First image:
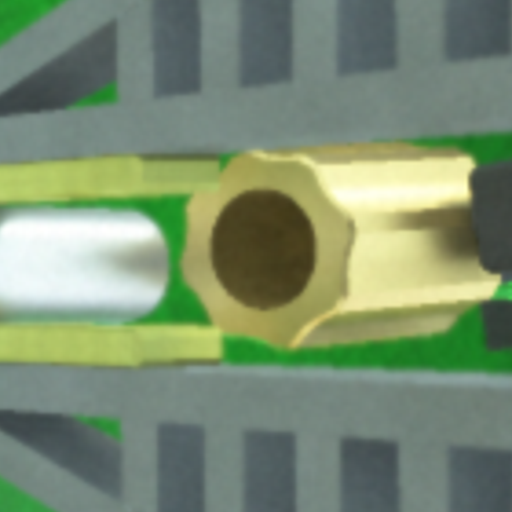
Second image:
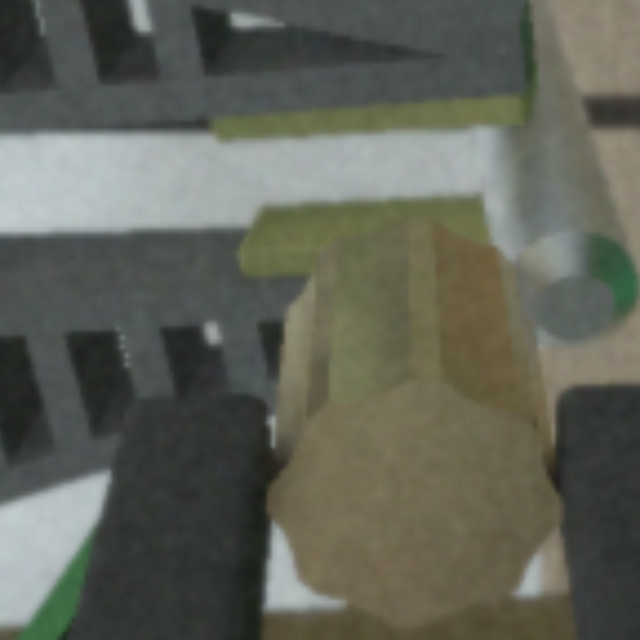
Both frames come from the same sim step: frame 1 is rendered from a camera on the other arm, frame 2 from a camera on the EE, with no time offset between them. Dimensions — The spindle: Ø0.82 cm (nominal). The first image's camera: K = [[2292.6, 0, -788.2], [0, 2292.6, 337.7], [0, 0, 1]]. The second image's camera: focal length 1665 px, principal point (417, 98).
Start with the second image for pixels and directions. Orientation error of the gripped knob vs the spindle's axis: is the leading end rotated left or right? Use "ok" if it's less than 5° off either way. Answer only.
ok

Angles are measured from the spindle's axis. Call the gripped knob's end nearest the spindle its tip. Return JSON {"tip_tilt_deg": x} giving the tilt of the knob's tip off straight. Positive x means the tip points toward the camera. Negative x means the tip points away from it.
{"tip_tilt_deg": -4}
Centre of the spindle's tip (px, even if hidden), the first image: (137, 266)
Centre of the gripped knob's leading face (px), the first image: (262, 249)
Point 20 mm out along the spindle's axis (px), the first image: (308, 269)
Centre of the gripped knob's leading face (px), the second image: (410, 326)
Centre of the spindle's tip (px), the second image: (575, 308)
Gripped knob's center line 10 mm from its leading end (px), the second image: (413, 425)
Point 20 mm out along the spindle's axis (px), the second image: (636, 544)
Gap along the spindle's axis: 1 mm
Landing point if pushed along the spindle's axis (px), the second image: (409, 317)
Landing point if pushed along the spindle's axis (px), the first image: (254, 249)

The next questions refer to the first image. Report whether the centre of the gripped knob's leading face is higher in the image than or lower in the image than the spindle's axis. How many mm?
1 mm higher

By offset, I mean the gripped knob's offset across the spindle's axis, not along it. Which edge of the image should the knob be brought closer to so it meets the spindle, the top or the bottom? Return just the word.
bottom
